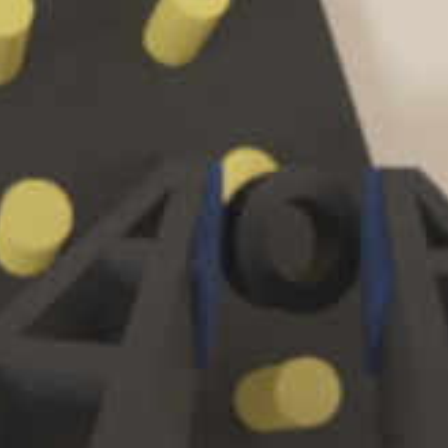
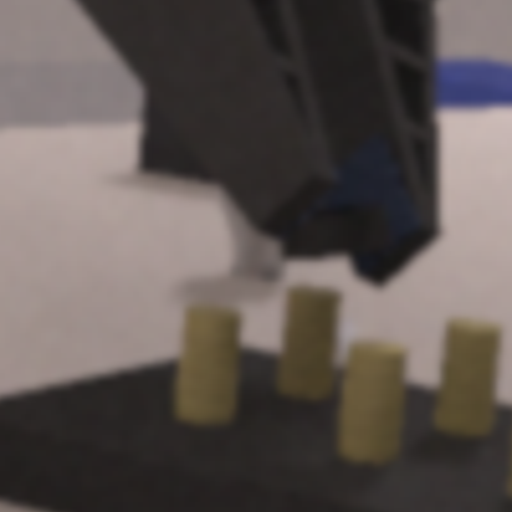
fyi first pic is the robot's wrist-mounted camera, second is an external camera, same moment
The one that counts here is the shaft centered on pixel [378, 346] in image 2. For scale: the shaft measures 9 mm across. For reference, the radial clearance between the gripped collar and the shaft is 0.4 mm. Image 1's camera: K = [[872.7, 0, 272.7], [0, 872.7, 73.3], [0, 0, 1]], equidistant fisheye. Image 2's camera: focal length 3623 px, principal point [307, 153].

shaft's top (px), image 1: [250, 180]
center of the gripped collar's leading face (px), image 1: [279, 241]
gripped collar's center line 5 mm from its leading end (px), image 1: [299, 240]
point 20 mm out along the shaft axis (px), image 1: [307, 128]
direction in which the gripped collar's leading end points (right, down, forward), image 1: [-0.46, 0.18, 0.87]
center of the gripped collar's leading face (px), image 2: [336, 252]
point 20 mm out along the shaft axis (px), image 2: [391, 214]
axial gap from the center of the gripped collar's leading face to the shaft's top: 12.0 mm
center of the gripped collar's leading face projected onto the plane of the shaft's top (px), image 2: [328, 330]
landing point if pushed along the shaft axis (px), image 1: [246, 262]
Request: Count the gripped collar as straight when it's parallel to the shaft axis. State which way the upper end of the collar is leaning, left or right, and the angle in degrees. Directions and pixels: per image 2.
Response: Left, 14 degrees
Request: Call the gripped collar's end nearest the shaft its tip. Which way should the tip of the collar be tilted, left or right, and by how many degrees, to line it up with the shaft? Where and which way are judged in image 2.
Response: Left, 14 degrees
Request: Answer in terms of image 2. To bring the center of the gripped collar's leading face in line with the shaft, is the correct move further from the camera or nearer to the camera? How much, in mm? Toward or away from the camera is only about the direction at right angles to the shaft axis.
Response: 8.6 mm nearer
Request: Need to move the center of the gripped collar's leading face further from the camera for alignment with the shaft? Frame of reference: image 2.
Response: no
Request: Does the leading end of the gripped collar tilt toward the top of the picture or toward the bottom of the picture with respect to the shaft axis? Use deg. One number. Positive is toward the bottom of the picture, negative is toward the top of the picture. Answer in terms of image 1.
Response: -12
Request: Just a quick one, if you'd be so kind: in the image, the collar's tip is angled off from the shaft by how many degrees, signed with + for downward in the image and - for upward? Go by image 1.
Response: -12°
